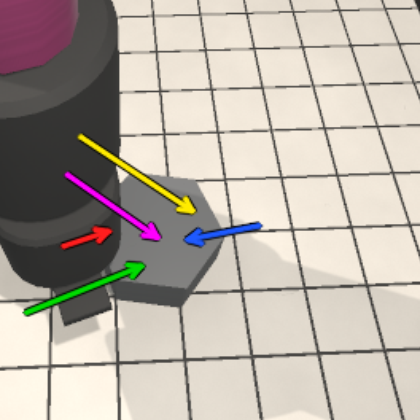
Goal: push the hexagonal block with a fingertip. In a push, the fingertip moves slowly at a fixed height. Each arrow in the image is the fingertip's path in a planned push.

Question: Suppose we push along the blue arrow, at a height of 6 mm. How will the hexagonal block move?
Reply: It slides along with almost no turn.

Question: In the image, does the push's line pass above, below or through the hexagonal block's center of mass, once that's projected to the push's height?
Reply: Through it

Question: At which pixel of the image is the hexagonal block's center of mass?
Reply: (155, 239)

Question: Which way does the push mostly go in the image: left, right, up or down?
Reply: left

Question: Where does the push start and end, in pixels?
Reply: From (258, 225) to (187, 239)
